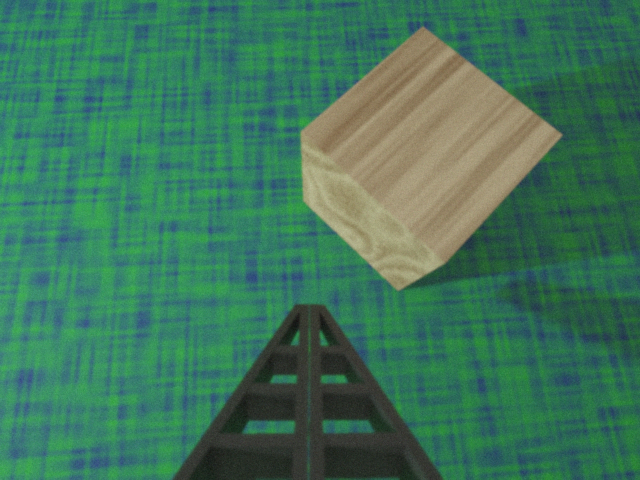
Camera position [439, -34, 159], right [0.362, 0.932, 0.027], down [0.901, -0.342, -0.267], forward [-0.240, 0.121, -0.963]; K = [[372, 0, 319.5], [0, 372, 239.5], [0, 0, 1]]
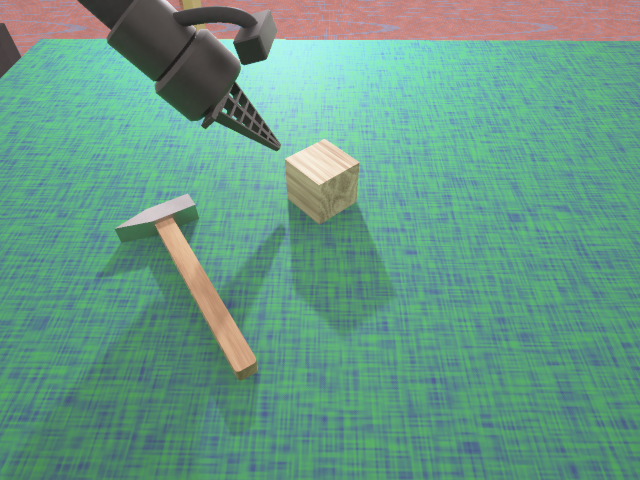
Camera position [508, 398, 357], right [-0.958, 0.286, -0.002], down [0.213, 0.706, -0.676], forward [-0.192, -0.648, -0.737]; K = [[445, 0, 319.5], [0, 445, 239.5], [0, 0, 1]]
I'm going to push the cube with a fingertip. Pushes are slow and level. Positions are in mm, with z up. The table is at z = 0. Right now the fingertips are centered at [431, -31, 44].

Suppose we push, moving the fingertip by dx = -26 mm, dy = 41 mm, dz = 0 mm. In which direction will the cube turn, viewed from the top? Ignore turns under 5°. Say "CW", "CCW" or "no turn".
no turn

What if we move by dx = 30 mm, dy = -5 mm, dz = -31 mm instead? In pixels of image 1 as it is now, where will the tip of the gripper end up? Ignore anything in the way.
[327, 403]

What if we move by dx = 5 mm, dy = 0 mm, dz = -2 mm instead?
[315, 327]
